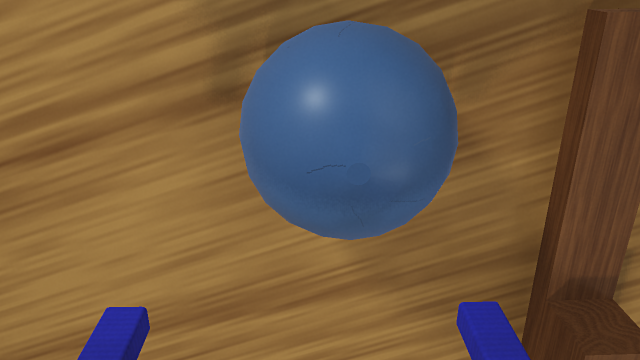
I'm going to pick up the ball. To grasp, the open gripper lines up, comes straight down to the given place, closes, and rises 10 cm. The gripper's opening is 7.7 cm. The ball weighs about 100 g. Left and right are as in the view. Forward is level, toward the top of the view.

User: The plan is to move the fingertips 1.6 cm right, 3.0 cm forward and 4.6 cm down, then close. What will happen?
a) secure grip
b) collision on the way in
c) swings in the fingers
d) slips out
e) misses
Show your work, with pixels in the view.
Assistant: Open fingertips: [230, 140] and [476, 139]
Their height above the table: 4.1 cm
Way in: clear.
The fingers overlap it by 2.8 cm from their tips.
Width at the pads: 6.7 cm
Once gripped, the pads press on it about 10° from head-on.
Weight: about 100 g
Center of mass: [347, 132], 0.2 cm horizontally from the middle of where it's gripped
The pads can hold that.
Answer: a

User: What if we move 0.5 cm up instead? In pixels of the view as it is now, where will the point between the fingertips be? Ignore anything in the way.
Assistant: [304, 328]

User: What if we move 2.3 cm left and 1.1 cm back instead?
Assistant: [215, 353]
